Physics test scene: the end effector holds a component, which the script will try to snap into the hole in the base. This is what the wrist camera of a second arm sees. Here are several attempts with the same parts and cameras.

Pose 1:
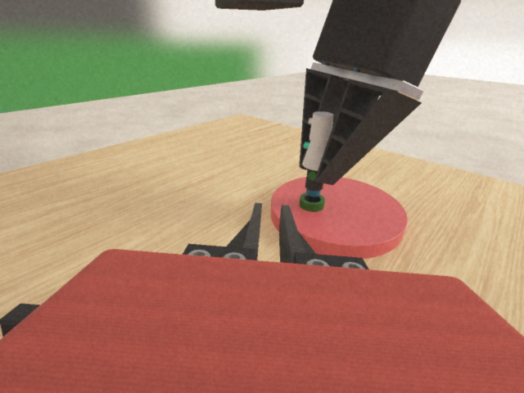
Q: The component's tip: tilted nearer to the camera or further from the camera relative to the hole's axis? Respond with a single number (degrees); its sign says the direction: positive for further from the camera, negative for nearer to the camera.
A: 0.2
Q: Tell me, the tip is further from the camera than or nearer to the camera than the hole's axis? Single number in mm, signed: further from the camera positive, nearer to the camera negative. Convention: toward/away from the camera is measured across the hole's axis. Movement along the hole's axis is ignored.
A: 0.6
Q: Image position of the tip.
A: (313, 193)

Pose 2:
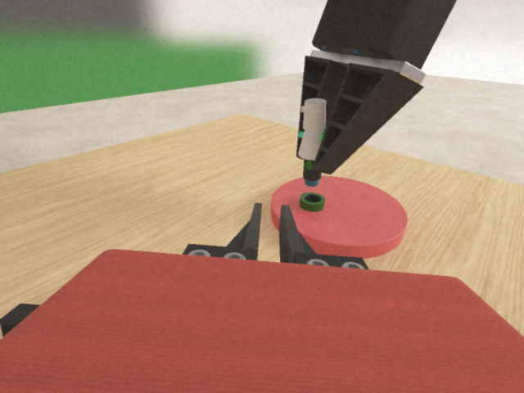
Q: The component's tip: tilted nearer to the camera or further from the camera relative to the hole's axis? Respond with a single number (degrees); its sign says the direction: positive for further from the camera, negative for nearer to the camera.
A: 3.3
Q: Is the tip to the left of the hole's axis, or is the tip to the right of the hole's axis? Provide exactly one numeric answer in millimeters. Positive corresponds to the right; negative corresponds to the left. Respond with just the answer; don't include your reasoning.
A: -2.0
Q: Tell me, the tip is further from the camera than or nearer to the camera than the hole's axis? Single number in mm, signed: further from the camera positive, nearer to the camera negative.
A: -1.2
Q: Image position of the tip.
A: (311, 183)

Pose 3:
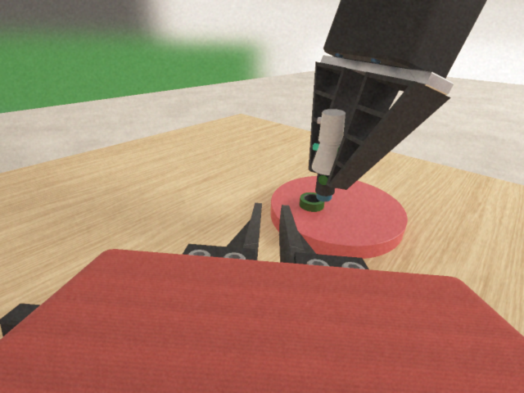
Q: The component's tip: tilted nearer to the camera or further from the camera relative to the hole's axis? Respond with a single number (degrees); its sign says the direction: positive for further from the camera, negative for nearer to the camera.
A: 3.6
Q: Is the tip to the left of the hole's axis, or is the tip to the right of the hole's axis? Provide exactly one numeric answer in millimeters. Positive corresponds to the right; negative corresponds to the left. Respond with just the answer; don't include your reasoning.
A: 8.5
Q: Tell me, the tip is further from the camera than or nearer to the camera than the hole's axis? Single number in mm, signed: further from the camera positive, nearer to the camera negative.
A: -16.0
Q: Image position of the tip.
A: (324, 197)

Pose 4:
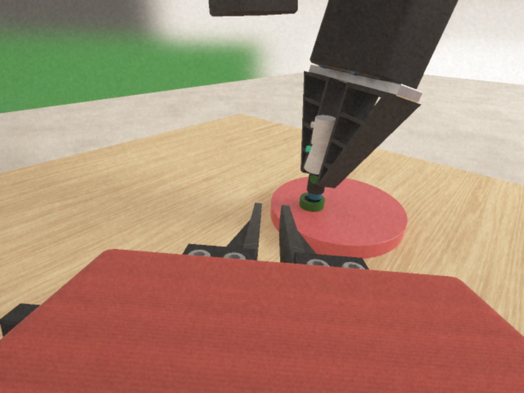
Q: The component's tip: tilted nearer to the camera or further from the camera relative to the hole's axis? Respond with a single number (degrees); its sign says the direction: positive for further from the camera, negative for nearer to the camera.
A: 0.8
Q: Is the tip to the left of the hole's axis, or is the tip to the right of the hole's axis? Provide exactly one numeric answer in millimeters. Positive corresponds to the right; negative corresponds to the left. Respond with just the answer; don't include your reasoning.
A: 1.4
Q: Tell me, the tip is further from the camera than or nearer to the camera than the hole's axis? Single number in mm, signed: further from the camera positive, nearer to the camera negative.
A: -0.5
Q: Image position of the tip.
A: (314, 196)

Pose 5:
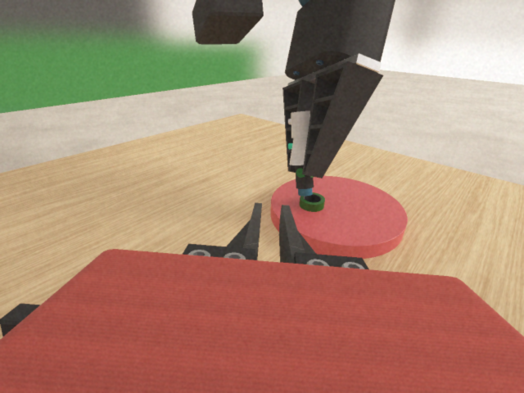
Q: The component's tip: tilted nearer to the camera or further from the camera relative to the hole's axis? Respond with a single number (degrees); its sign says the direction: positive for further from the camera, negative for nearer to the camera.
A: -15.7
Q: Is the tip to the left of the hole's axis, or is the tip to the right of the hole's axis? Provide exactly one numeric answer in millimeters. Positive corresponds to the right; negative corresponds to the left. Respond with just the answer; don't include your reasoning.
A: -5.8
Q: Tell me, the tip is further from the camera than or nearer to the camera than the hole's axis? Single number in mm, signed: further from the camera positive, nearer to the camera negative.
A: -3.2
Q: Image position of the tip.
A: (305, 194)
